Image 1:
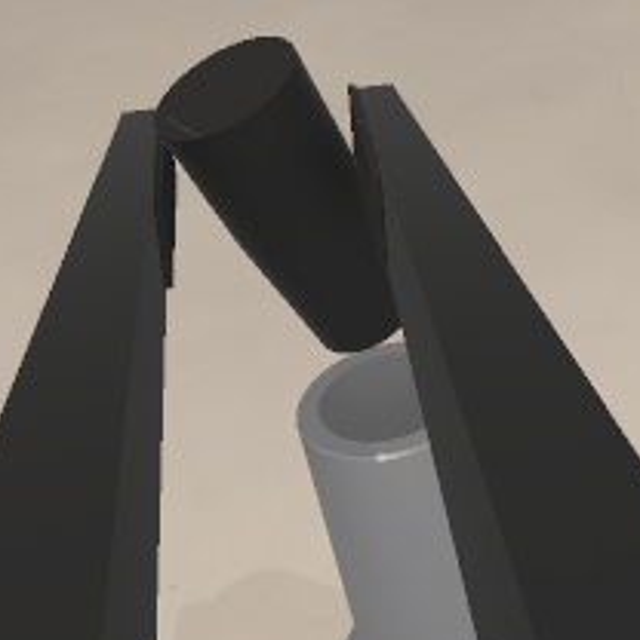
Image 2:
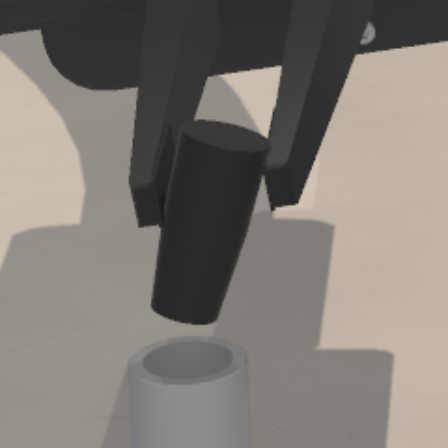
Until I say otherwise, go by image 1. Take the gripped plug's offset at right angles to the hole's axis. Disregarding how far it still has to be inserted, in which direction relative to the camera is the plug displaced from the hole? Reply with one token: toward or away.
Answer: away
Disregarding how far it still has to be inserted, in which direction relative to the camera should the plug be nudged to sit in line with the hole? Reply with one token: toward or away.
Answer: toward
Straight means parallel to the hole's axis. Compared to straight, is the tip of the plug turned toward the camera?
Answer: No
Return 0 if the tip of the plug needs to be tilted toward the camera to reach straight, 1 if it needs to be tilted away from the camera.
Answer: 0
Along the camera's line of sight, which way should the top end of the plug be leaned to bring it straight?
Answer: Away from the camera
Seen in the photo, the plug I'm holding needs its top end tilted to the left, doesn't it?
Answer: No
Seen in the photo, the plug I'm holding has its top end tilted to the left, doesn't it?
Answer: Yes
